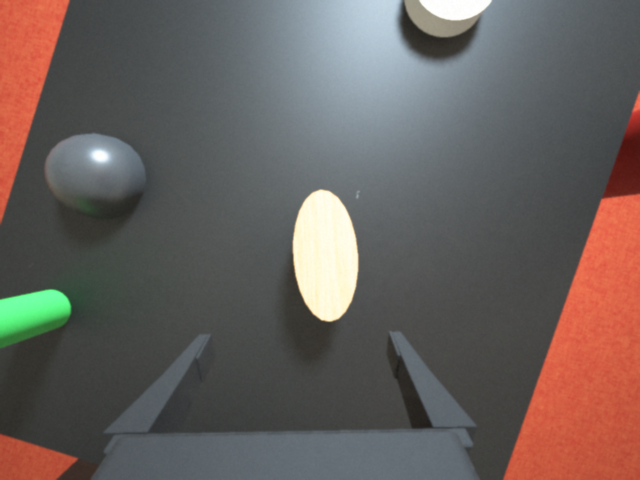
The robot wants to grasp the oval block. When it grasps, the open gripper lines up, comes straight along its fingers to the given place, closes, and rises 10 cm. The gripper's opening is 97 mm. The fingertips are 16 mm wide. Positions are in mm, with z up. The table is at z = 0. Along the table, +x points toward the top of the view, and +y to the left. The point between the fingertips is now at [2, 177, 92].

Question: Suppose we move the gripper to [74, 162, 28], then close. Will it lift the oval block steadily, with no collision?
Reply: Yes
